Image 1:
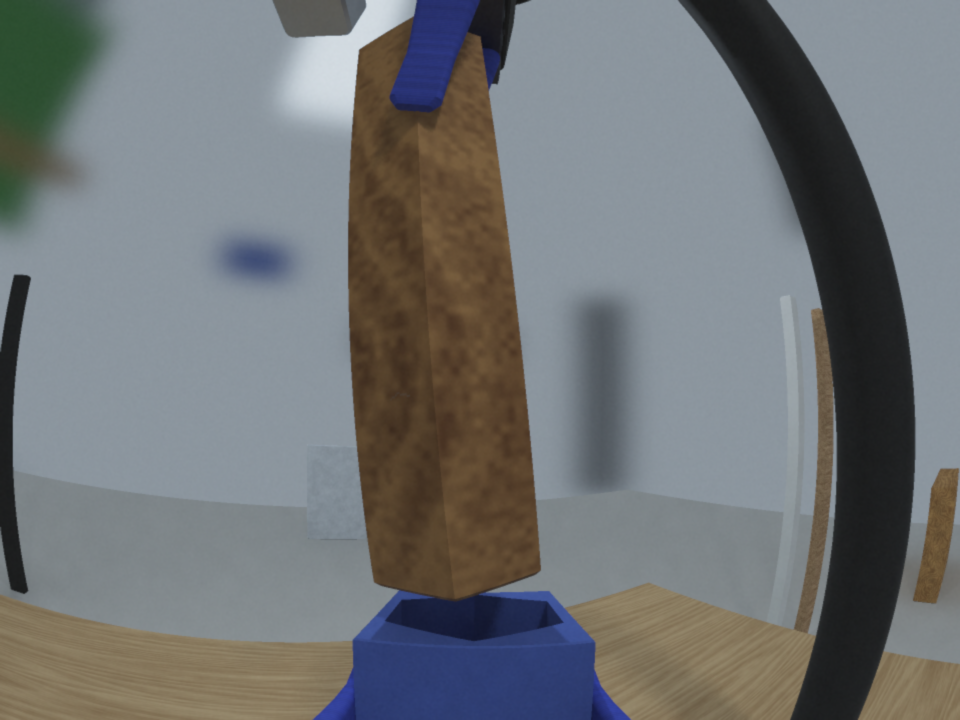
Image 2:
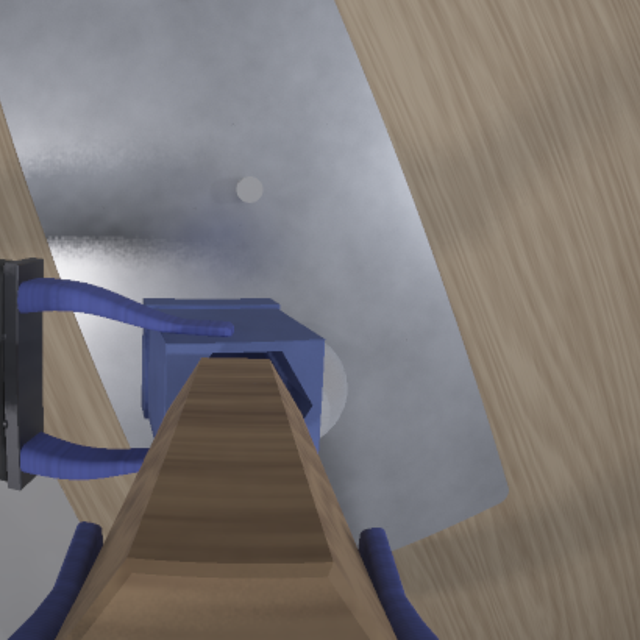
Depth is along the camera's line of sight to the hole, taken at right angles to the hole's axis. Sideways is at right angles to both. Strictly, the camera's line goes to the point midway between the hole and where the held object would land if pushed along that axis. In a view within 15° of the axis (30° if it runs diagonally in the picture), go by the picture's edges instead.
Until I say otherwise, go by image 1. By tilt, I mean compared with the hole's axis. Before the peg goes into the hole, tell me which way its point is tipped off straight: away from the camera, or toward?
Away

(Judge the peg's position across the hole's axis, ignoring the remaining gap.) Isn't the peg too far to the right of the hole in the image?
No

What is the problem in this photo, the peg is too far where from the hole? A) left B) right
A

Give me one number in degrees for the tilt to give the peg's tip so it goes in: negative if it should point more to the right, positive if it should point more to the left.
+6°

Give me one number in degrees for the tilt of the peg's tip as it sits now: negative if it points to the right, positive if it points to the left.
-6°

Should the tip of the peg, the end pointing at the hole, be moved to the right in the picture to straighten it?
No

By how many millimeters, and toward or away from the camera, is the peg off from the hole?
7 mm toward the camera.

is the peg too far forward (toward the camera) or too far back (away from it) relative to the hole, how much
too far forward, 7 mm

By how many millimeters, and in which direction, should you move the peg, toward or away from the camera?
7 mm away from the camera
